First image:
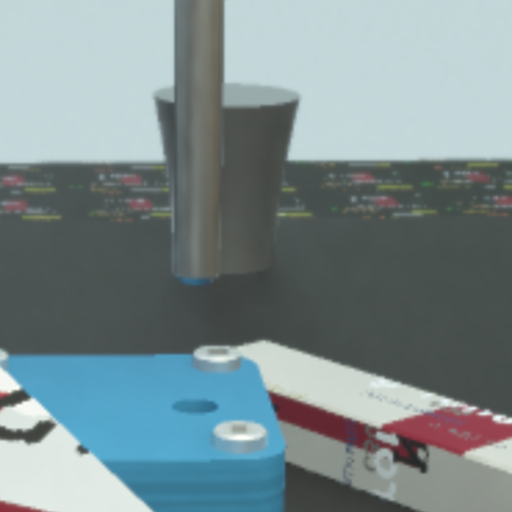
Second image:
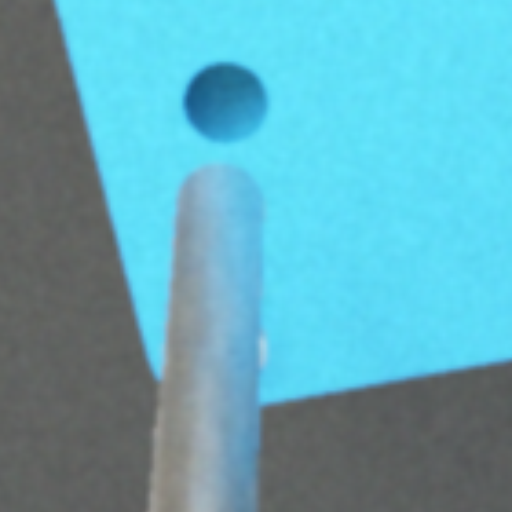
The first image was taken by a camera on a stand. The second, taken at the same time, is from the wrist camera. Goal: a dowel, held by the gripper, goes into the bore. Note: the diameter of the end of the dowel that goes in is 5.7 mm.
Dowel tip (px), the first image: (196, 280)
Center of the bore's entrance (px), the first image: (195, 406)
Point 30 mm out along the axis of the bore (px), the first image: (198, 158)
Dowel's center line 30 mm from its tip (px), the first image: (199, 15)
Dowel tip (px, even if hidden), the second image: (220, 198)
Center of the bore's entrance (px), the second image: (225, 103)
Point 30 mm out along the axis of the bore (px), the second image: (215, 298)
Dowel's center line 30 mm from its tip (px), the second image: (208, 425)
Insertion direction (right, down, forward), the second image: [0.03, -0.60, 0.80]
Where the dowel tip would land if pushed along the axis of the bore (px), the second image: (225, 103)
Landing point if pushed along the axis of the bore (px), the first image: (195, 406)

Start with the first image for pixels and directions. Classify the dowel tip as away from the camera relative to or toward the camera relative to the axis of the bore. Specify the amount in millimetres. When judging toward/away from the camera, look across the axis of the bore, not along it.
0.0 mm

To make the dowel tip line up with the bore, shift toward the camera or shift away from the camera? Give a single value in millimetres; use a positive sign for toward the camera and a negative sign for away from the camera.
0.0

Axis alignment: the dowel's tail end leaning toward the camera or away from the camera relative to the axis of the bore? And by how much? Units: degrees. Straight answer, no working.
0 deg

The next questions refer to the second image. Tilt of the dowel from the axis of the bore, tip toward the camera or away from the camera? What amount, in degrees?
0 deg

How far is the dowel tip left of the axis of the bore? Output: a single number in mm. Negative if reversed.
0.0
